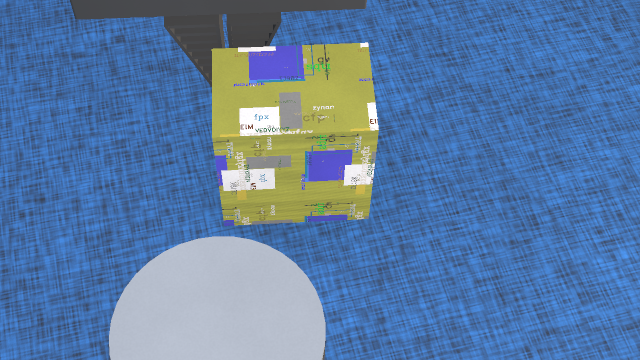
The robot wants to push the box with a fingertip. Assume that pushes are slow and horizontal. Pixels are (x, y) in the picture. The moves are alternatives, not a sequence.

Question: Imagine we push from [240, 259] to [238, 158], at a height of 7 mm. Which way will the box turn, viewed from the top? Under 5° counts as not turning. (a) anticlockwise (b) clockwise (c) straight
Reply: b

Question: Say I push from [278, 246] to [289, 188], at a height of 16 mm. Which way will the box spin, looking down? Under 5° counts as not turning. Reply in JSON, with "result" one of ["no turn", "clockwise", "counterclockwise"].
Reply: {"result": "no turn"}

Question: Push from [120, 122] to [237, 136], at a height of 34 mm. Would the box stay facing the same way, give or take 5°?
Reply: Yes

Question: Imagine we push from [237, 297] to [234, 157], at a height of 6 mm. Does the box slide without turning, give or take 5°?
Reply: No.

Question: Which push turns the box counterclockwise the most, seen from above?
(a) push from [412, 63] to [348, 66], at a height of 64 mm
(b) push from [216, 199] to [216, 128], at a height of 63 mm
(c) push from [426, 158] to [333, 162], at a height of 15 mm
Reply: (a)
